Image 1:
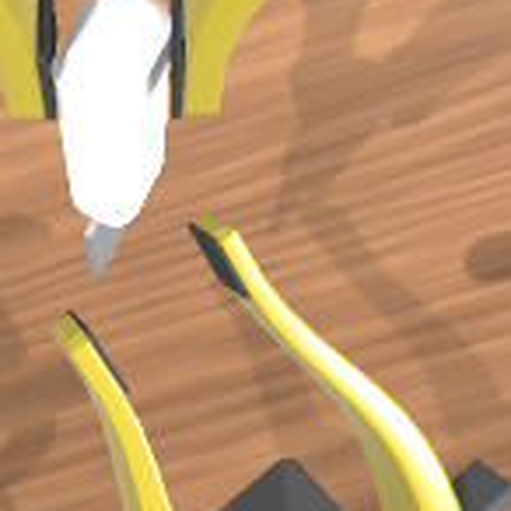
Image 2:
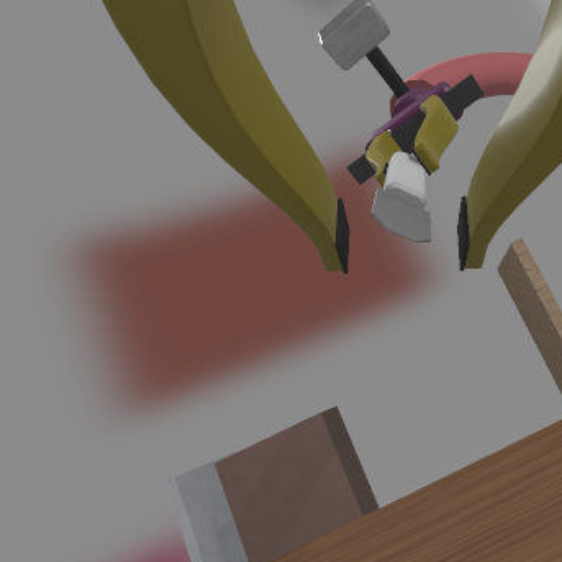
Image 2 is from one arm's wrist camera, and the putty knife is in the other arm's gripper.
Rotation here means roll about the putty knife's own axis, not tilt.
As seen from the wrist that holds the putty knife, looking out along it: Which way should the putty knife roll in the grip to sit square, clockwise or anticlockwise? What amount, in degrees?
Anticlockwise, 27°
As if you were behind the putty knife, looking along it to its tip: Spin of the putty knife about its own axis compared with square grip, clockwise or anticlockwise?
Clockwise
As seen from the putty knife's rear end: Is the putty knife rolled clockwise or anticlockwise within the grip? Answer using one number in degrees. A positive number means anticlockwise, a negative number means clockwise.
-27
